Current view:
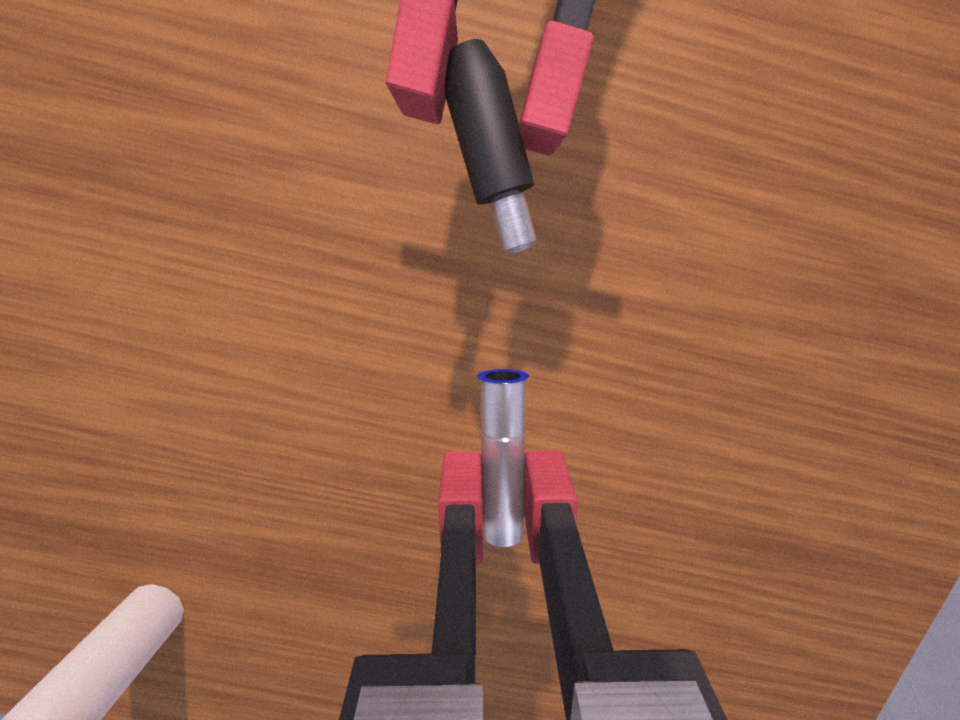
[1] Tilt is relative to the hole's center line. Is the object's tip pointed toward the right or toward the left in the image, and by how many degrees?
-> Toward the right, 16°
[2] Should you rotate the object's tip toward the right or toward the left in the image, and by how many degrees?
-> Toward the left, 16°
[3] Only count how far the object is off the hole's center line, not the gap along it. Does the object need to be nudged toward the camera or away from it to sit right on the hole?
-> Toward it
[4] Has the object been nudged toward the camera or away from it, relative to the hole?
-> Away from it
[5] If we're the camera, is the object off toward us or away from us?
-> away from us
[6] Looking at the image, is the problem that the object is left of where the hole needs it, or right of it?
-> It's right of it.
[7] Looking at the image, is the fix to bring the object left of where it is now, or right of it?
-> The fix is to bring it left.
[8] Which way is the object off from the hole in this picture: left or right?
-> right
